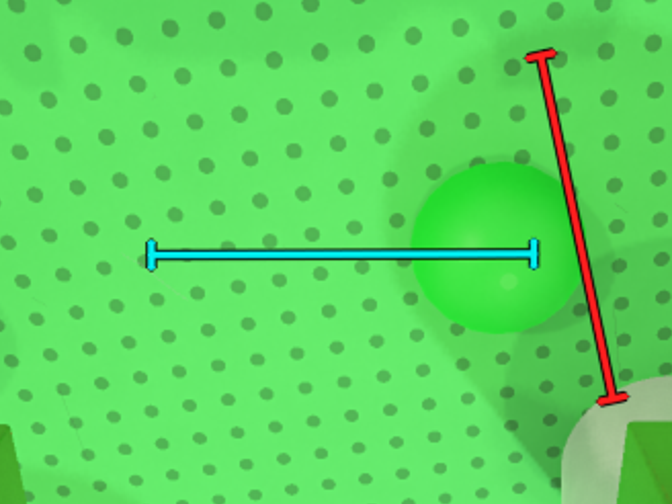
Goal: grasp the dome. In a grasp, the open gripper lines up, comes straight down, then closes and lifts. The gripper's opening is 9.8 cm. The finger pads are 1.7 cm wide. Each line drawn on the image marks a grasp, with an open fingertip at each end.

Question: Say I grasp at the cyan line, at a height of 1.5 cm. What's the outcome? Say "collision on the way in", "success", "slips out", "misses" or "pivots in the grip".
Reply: collision on the way in
